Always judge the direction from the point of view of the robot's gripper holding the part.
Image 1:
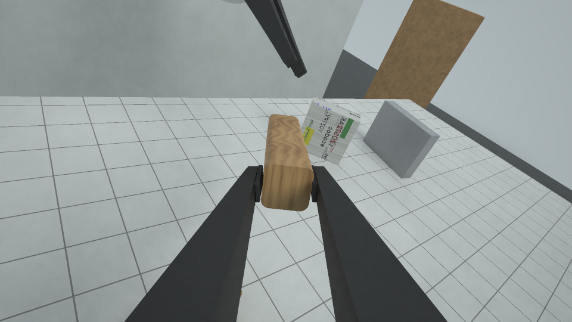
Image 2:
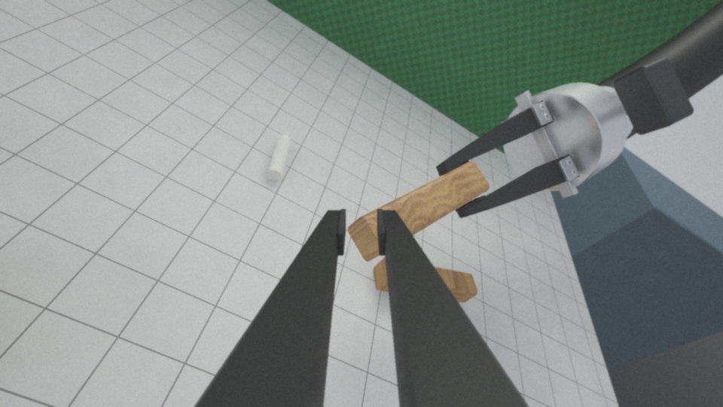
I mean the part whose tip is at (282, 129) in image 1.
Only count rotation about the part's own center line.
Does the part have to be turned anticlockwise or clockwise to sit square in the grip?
anticlockwise
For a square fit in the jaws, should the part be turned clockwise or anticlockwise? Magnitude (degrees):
anticlockwise, 8 degrees
